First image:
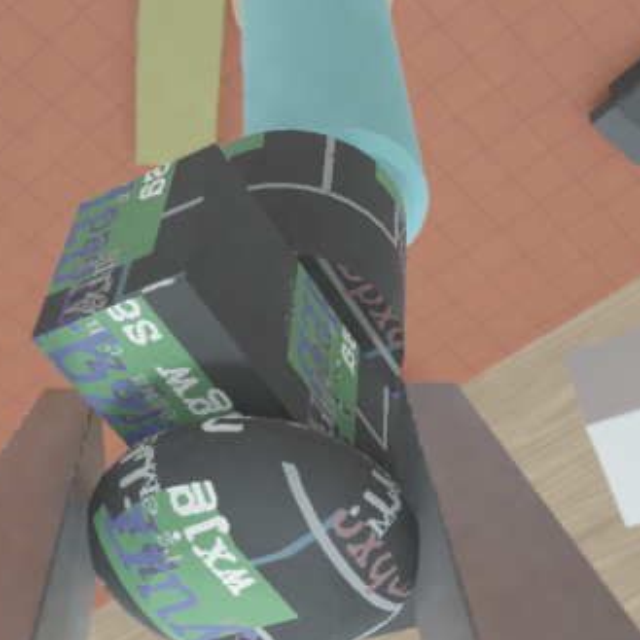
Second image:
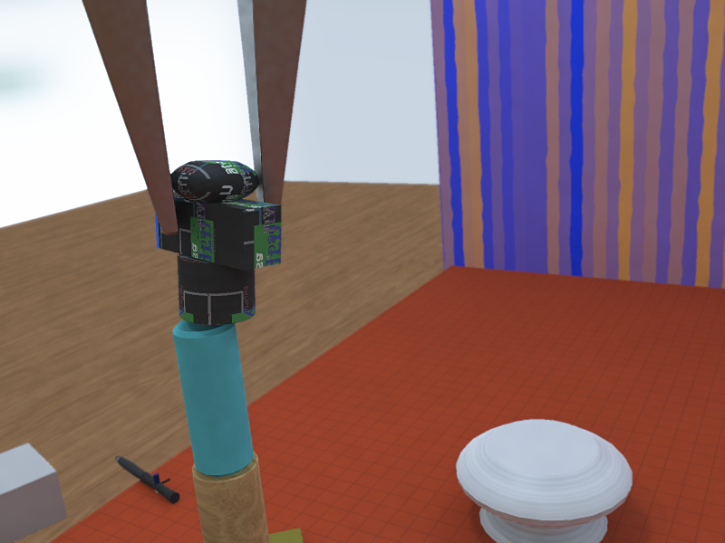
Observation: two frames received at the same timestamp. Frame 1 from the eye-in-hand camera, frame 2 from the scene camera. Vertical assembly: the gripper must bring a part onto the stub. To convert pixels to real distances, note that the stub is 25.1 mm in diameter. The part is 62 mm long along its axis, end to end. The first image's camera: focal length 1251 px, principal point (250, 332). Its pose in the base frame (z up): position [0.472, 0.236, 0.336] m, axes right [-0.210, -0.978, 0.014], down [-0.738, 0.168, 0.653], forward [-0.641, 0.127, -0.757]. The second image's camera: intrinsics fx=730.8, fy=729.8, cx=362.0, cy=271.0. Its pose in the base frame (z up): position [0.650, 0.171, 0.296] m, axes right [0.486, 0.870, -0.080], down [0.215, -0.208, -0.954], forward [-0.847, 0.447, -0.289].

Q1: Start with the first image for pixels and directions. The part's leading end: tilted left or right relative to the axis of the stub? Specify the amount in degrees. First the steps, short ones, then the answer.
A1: Leading end at (293, 223)
50 mm back along its center line: (256, 514)
If it were straight, that would be at (312, 504)
The difference has a component of 57.3 px left
At about 9.5 px/mm, that's 57.3 / 9.5 = 6.0 mm
Its rear end leans asin(6.0 / 50) = 7° that way, so its leading end points right
Answer: Right, 7 degrees
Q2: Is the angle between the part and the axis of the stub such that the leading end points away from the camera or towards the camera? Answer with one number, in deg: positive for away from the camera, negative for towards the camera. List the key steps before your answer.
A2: If it were straight, the part would be seen about 36° from end-on
It's seen about 38° from end-on
Its rear end leans 38 - 36 = 2° away from the camera, so its leading end points towards the camera
Answer: -2
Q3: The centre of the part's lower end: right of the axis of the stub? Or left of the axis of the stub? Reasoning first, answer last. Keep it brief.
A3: Leading end at (293, 223), stub at (337, 214)
Gap along the axis ≈ 2.4 mm
Pushed straight on, it lands at (292, 213)
Its miss has a component of 44.4 px left
Scale that way ≈ 7.35 px/mm
Offset = 44.4 / 7.35 = 6.0 mm
Answer: Left
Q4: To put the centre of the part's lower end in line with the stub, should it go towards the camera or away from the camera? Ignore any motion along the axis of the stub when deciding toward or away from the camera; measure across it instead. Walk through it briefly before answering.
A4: The first image: leading end at (293, 223), stub at (337, 214)
The second image: leading end at (217, 314), stub at (203, 322)
Let g be the gap along the axis, d the offset away from the first image's camera, and s the offset to the right in the first image
s ≈ -6.0 mm
In the first image it looks 0.6 mm out along the axis: 0.58 g + 0.81 d + 0.02 s = 0.6
In the second image it looks 2.3 mm out along the axis: 0.94 g + 0.33 d - 0.05 s = 2.3
Solving: g = 2.4 mm, d = -0.8 mm
Answer: Away
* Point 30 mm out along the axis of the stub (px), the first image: (354, 361)
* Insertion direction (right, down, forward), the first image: [-0.01, -0.65, 0.76]
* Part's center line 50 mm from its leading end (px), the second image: (214, 191)
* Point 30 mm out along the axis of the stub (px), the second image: (192, 251)
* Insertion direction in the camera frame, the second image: [0.08, 0.95, 0.29]
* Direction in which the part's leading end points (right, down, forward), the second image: [-0.02, 0.97, 0.22]
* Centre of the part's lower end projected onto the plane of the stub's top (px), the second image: (218, 319)
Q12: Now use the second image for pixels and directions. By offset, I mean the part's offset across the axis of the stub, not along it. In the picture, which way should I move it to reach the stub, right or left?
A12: left
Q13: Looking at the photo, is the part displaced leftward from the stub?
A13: No
